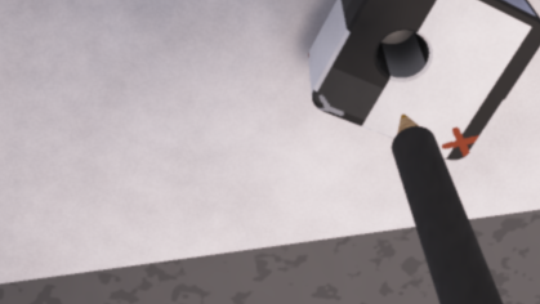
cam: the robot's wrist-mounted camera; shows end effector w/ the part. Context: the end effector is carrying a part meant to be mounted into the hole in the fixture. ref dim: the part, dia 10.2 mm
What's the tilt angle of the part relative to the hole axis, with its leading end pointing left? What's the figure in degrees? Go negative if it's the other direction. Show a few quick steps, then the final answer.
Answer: Leading end at (403, 115)
50 mm back along its center line: (453, 255)
If it were straight, that would be at (441, 254)
The difference has a component of 11.2 px right
At about 5.49 px/mm, that's 11.2 / 5.49 = 2.0 mm
Its back end leans asin(2.0 / 50) = 2° that way, so its leading end points left
So: +2
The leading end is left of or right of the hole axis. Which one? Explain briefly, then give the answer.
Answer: Leading end at (403, 115), hole at (403, 56)
Gap along the axis ≈ 34.4 mm
Pushed straight in, it lands at (385, 51)
Its miss has a component of 16.2 px left
Scale that way ≈ 3.65 px/mm
Offset = 16.2 / 3.65 = 4.4 mm
So: Left
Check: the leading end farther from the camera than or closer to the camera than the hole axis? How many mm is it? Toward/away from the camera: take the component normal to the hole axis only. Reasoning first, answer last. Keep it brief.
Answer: Leading end at (403, 115), hole at (403, 56)
Gap along the axis ≈ 34.4 mm
Pushed straight in, it lands at (385, 51)
Its miss has a component of 9.0 px closer to the camera
Scale that way ≈ 3.24 px/mm
Offset = 9.0 / 3.24 = 2.8 mm
So: Closer, 2.8 mm
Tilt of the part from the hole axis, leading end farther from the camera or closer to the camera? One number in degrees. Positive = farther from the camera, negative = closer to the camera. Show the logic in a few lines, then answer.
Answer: Leading end at (403, 115)
50 mm back along its center line: (453, 255)
If it were straight, that would be at (441, 254)
The difference has a component of 4.7 px farther from the camera
At about 4.09 px/mm, that's 4.7 / 4.09 = 1.1 mm
Its back end leans asin(1.1 / 50) = 1° that way, so its leading end points closer to the camera
So: -1
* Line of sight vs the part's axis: 33°
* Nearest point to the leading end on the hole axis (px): (423, 119)
